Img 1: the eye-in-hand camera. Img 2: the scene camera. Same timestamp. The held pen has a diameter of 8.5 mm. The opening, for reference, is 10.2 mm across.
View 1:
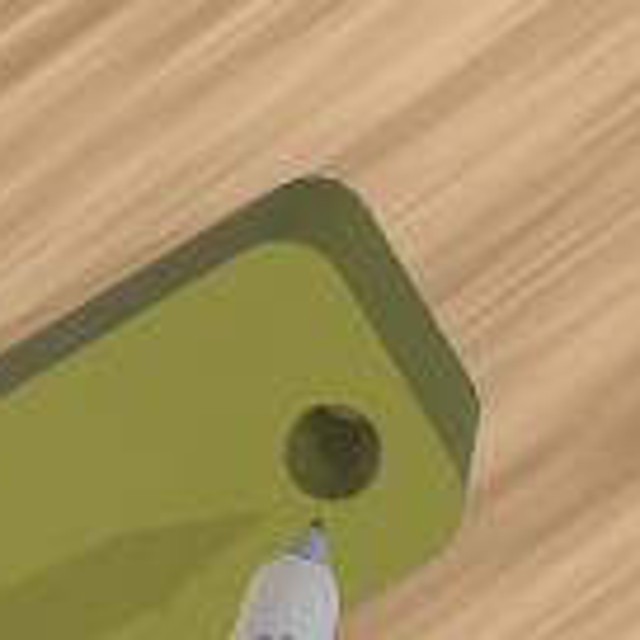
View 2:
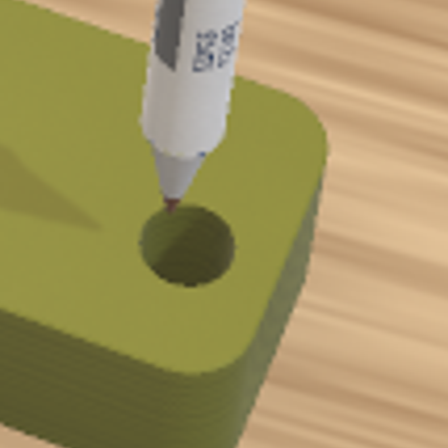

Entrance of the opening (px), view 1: (332, 452)
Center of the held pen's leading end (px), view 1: (317, 521)
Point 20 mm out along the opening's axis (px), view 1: (302, 542)
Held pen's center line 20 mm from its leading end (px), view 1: (286, 621)
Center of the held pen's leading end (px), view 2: (170, 210)
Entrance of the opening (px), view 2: (187, 245)
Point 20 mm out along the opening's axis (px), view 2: (201, 137)
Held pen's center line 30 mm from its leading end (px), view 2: (194, 42)
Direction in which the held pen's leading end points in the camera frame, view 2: [-0.02, 0.64, 0.77]
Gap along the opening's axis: 9.1 mm
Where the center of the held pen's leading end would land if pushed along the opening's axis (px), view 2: (164, 258)
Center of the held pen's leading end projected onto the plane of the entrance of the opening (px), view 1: (331, 481)
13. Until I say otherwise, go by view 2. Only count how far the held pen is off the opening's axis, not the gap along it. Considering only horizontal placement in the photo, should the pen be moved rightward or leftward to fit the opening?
It should be moved rightward.
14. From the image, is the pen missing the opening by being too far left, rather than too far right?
Yes
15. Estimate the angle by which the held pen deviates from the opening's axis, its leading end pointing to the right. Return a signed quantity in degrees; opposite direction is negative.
0
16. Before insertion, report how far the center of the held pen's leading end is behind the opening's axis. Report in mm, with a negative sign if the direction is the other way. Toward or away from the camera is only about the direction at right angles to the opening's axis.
-2.0
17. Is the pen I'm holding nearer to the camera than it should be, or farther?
It's nearer than it should be.
